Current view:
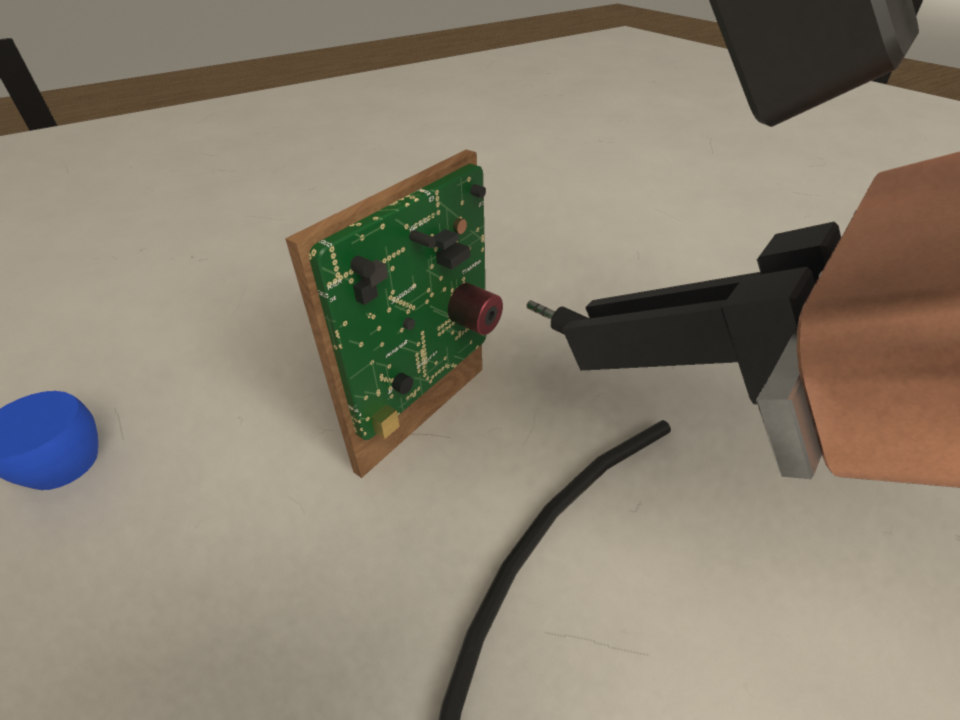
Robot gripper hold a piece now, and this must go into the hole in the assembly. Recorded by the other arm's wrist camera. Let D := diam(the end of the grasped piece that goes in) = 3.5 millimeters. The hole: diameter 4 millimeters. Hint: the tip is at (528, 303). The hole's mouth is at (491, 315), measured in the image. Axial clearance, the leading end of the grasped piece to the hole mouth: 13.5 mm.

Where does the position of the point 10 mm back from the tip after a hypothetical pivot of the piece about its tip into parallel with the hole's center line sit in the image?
(551, 313)
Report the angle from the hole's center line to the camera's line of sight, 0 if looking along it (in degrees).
61
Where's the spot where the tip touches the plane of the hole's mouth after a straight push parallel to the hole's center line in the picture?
(498, 291)
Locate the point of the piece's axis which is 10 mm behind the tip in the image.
(549, 313)
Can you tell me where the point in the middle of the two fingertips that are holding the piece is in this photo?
(583, 335)
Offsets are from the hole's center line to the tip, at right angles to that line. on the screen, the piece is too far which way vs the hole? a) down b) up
b
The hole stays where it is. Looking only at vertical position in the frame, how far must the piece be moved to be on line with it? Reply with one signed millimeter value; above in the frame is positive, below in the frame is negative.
-9 mm
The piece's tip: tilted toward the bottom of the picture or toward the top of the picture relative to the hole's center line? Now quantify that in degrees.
3° up
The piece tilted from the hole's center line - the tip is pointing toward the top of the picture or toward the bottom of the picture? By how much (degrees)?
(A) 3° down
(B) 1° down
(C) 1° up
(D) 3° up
D
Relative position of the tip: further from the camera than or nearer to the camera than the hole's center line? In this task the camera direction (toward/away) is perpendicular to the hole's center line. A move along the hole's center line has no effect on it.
nearer
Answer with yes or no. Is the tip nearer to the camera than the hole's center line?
yes
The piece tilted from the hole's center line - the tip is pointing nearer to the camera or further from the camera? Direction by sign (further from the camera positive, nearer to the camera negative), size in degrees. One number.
8
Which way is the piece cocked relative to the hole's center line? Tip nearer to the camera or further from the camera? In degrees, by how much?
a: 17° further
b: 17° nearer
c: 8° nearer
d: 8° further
d
